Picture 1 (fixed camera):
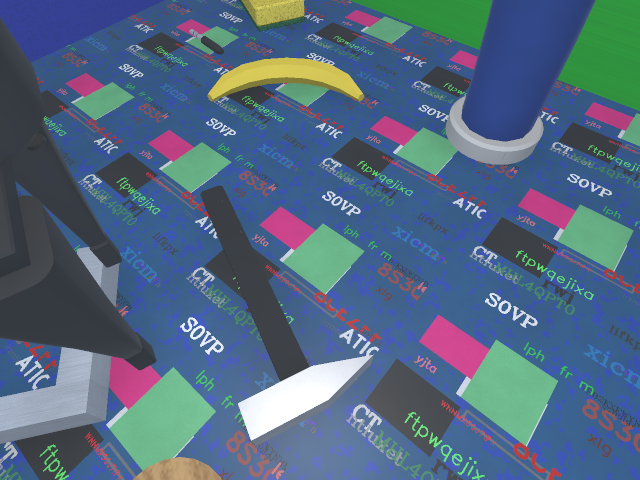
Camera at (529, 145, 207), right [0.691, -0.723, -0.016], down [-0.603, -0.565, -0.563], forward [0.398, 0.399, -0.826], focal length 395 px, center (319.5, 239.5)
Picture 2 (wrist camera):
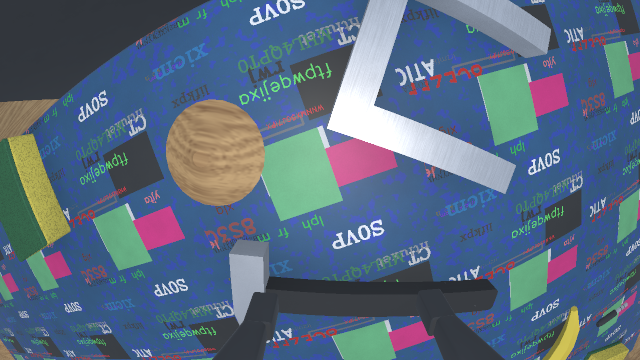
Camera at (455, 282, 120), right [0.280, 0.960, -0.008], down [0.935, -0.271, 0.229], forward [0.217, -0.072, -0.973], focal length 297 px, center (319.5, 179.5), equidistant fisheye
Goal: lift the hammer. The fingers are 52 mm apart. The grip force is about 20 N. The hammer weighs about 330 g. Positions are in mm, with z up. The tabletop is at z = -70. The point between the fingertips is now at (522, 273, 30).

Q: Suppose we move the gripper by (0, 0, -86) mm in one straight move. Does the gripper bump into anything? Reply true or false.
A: false

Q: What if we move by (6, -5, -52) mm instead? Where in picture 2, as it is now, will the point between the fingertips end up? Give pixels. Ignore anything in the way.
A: (334, 255)

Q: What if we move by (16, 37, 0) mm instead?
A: (446, 305)

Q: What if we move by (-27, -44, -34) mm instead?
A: (236, 231)

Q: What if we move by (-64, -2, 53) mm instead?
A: (246, 165)

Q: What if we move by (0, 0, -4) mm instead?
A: (348, 296)

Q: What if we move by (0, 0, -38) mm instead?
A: (342, 255)

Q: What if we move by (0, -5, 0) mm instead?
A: (335, 305)
